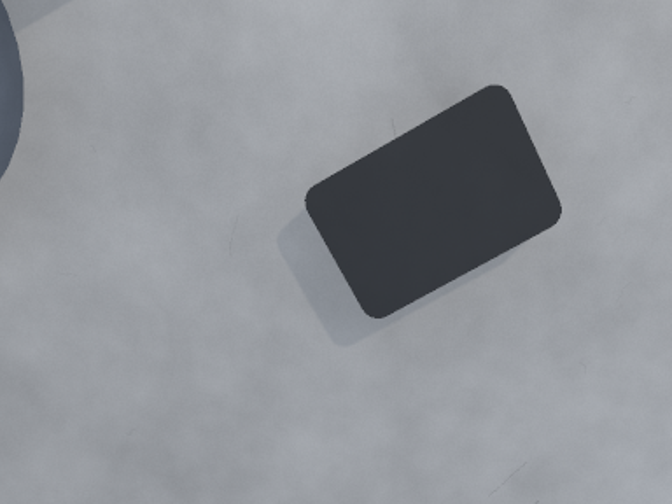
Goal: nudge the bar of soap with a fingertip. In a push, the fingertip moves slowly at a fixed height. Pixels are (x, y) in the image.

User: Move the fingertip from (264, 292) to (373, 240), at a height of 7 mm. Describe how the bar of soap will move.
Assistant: It slides along with almost no turn.
